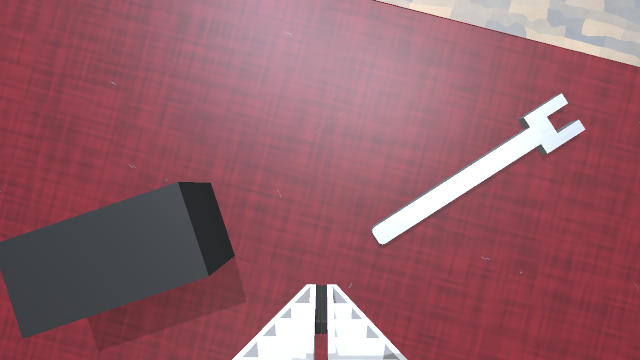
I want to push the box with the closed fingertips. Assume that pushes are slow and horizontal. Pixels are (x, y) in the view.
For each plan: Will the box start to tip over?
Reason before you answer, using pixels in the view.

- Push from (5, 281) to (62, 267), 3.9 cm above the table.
Center of mass: (128, 250)
The push is 3.9 cm up, and the edge of the base is 6.0 cm past the center of mass.
Tipping takes table friction over about 1.5, and most tables have less.
Answer: No.
